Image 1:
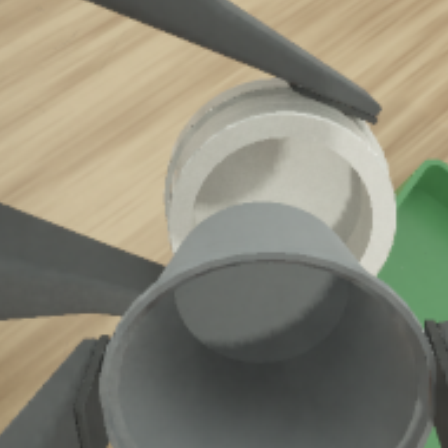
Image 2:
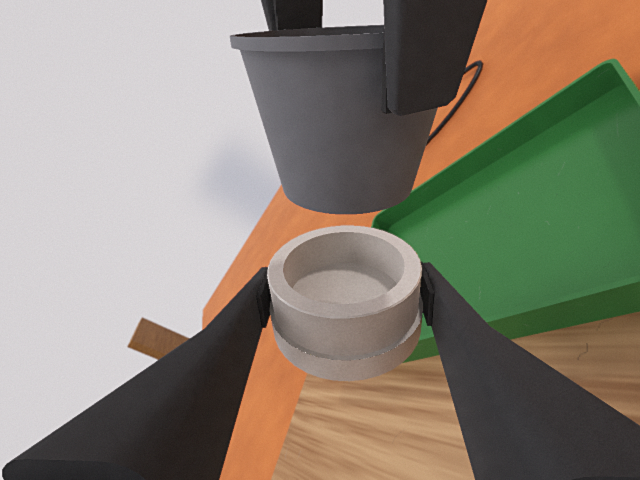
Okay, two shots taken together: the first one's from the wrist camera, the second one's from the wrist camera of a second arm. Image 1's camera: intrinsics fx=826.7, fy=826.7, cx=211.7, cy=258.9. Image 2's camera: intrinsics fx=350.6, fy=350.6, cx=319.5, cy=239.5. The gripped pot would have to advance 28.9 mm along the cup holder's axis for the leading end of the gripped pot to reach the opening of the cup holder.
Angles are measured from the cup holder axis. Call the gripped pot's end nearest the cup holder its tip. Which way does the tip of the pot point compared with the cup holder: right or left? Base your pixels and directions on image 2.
Left
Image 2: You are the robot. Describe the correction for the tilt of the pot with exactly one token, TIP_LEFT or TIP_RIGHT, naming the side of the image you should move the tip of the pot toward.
TIP_RIGHT
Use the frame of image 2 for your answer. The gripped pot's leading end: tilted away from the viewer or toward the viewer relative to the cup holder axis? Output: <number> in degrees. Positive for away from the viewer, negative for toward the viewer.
+0.6
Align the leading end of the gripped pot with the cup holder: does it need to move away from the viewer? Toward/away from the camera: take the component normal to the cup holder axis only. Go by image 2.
yes
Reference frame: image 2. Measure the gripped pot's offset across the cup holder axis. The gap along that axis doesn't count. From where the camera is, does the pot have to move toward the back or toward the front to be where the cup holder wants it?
back
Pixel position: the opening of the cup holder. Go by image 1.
(281, 225)
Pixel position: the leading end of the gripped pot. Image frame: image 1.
(261, 286)
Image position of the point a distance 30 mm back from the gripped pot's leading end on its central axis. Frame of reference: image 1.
(266, 385)
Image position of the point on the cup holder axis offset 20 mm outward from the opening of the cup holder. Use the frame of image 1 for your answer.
(289, 265)
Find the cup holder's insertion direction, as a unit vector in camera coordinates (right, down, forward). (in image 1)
[0.00, -0.42, 0.91]
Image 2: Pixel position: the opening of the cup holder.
(343, 262)
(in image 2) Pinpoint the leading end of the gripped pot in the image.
(346, 184)
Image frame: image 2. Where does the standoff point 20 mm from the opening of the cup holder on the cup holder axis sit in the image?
(340, 206)
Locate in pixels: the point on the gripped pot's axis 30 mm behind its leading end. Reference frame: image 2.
(346, 54)
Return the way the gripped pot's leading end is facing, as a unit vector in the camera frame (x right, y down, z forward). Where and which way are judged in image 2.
[0.04, 0.84, 0.54]
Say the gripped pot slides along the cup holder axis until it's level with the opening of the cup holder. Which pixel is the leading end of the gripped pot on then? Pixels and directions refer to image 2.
(350, 272)
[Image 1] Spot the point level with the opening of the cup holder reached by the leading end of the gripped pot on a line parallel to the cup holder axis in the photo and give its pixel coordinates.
(254, 224)
